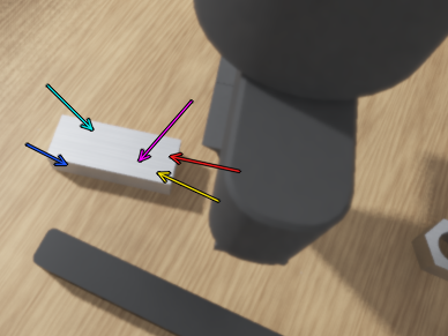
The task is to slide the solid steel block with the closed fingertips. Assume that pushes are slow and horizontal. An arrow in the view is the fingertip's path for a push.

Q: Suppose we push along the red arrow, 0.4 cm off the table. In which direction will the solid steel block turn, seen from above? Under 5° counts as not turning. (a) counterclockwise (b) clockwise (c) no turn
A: c
